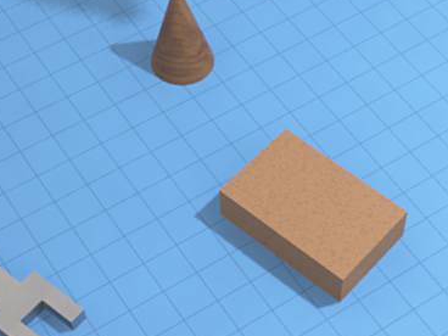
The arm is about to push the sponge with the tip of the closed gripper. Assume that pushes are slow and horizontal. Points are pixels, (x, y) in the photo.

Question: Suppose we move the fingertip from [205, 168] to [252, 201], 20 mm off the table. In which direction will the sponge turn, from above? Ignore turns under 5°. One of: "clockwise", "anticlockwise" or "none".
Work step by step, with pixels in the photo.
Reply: In the photo, it goes mostly right.
The center of mass is at [312, 213]. Projected to the push's height, it's at [312, 206].
The push's line passes below the center of mass.
Pushing right, below the center of mass, turns it counterclockwise.
Answer: anticlockwise
